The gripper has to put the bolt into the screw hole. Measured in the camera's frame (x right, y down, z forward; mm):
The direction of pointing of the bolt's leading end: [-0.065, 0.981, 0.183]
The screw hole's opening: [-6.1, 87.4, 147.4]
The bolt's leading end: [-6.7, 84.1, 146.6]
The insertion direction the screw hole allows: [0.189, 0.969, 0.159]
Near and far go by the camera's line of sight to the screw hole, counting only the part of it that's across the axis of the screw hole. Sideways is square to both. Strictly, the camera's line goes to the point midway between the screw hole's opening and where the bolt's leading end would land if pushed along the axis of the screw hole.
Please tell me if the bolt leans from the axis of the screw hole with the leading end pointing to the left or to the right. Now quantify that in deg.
Left, 14°

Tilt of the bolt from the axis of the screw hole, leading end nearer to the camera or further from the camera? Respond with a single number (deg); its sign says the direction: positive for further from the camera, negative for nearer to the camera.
4

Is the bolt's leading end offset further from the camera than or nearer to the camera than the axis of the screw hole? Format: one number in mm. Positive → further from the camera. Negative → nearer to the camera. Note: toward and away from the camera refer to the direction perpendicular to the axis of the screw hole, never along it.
-0.2
